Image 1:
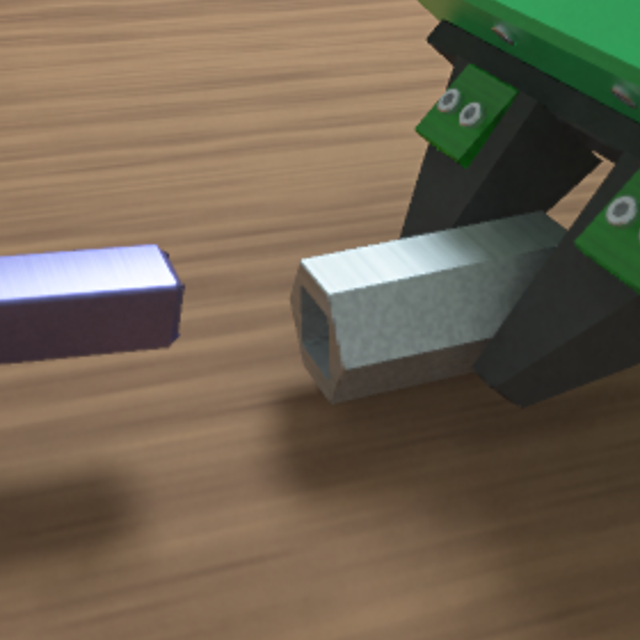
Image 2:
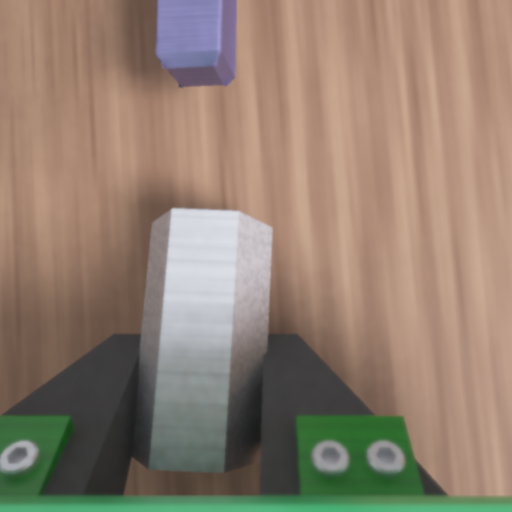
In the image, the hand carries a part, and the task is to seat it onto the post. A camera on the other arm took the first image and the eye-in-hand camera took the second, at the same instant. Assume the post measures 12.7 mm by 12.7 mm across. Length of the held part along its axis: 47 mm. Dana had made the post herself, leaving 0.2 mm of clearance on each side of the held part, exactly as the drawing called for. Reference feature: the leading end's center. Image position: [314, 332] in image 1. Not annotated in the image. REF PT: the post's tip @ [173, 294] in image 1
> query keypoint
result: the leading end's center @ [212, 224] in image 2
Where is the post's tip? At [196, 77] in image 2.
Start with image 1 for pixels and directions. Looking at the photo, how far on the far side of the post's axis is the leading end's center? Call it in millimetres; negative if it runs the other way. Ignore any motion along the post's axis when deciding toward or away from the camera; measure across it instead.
7.5

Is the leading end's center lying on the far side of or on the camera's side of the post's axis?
far side

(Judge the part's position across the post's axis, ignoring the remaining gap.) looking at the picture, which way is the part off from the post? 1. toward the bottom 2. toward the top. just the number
1

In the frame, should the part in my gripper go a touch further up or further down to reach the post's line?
up

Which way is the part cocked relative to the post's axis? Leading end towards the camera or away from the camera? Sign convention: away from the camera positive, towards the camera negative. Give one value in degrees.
5

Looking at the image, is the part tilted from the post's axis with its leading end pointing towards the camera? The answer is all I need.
no

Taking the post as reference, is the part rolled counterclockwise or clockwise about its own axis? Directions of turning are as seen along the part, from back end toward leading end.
clockwise

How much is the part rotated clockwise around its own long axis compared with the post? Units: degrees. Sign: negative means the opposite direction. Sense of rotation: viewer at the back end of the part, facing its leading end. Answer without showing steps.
8

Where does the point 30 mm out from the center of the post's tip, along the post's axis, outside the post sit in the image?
[342, 279]

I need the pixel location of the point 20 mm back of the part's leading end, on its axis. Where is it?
[421, 309]

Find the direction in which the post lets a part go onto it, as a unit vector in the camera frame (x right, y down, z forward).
[-0.97, 0.07, -0.25]

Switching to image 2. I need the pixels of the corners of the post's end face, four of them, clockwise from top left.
[161, 66], [216, 63], [229, 86], [179, 88]

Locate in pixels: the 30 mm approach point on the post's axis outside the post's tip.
[192, 231]

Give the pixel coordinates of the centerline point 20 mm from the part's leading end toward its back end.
[205, 318]

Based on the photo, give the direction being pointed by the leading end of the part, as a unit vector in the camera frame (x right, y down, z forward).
[0.04, -0.98, 0.21]

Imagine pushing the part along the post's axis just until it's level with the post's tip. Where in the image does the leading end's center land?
[215, 98]

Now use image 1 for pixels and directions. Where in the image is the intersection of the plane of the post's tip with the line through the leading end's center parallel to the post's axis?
[165, 347]
